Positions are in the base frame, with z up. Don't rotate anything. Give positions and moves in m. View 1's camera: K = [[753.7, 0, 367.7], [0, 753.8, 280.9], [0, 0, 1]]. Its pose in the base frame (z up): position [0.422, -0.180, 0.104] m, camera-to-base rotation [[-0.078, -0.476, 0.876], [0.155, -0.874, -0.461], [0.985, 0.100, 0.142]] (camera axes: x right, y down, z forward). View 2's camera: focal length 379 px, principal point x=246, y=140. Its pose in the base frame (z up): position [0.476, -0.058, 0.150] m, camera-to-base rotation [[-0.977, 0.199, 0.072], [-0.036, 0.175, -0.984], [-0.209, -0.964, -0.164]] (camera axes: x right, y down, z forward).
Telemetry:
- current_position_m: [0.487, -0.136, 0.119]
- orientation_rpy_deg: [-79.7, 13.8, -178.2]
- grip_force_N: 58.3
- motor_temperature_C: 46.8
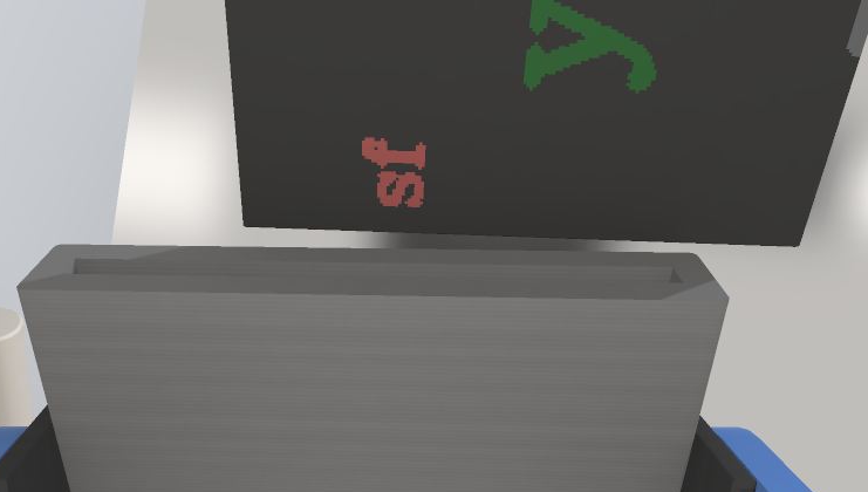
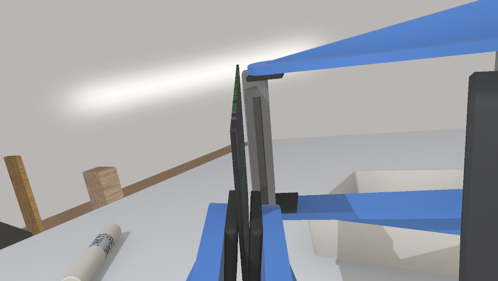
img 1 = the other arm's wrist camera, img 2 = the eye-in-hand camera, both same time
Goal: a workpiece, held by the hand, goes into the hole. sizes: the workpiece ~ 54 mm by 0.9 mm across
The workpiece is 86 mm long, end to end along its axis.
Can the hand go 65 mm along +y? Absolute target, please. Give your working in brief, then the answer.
Now at [0.487, -0.136, 0.119]
Move by [0.000, 0.065, 0.000]
x: 0.487 + 0.000 = 0.487
y: -0.136 + 0.065 = -0.071
z: 0.119 + 0.000 = 0.119
=> [0.487, -0.071, 0.119]
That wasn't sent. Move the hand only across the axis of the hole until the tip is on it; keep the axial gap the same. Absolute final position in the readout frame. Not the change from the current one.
[0.482, -0.138, 0.104]
